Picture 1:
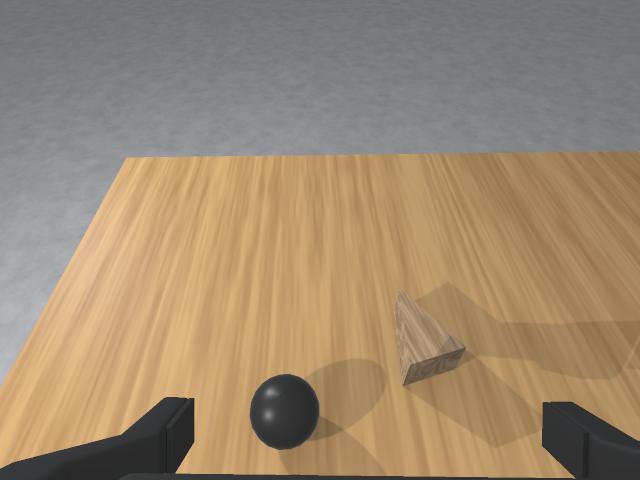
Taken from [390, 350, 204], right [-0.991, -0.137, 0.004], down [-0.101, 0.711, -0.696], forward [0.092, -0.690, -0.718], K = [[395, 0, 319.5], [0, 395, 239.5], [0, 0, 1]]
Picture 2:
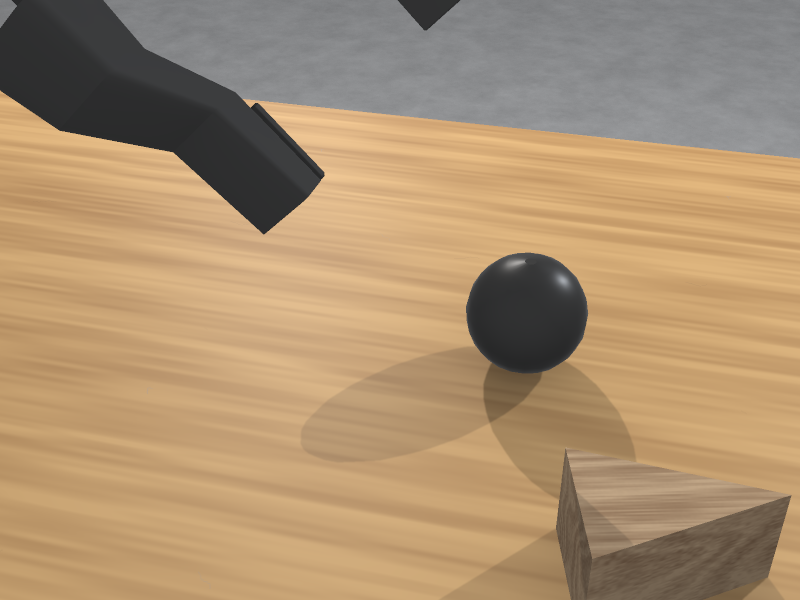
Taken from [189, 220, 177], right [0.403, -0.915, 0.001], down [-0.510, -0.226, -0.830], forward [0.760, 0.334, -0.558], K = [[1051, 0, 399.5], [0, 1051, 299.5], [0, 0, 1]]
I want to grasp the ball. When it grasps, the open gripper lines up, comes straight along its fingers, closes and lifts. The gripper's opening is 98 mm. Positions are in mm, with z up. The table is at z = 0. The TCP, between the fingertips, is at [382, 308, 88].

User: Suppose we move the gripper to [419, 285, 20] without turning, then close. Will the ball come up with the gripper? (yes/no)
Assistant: yes

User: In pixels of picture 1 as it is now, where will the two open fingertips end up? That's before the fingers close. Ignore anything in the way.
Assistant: [168, 412] and [382, 415]

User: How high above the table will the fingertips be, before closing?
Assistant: 20 mm
